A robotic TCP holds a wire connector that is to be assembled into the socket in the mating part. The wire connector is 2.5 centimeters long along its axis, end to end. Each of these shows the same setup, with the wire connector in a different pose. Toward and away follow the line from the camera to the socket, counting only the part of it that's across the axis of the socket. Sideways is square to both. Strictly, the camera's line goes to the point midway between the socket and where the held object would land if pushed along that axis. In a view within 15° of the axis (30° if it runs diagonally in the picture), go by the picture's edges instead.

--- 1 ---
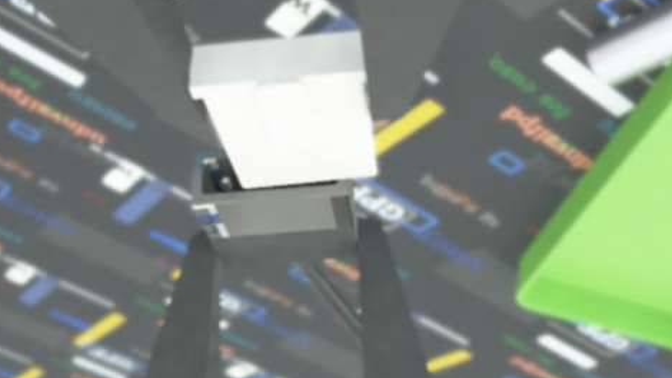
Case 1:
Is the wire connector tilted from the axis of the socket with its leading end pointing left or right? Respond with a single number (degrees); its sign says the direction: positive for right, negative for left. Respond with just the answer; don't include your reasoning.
1.0
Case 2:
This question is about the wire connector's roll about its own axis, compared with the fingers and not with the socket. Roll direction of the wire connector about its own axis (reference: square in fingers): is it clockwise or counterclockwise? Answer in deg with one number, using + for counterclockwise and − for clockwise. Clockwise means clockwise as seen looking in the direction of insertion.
5.0

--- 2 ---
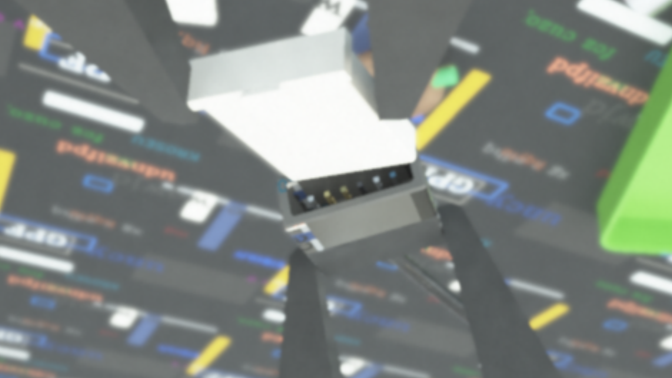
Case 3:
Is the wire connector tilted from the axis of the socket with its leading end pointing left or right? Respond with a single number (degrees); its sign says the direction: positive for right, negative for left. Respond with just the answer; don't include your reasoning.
9.5
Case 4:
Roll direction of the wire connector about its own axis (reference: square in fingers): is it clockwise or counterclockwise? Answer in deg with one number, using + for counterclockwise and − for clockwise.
0.4
